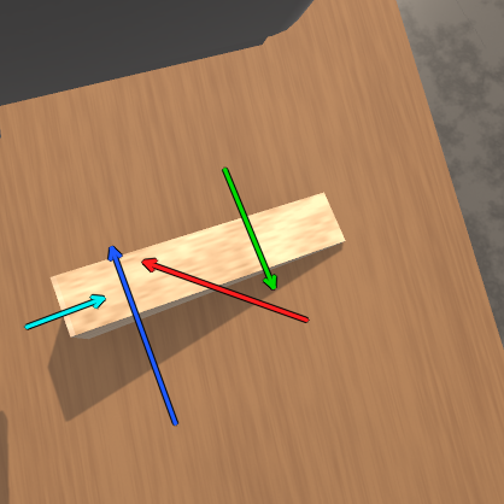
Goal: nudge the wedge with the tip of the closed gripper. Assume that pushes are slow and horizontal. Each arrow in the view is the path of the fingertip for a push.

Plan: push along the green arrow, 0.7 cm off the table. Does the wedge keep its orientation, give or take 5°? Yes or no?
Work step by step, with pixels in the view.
The push goes from (224, 169) to (273, 287).
In the view, it goes mostly down.
The center of mass is at (173, 274).
The push's line passes right of the center of mass.
Pushing down, right of the center of mass, turns it clockwise.
Answer: No
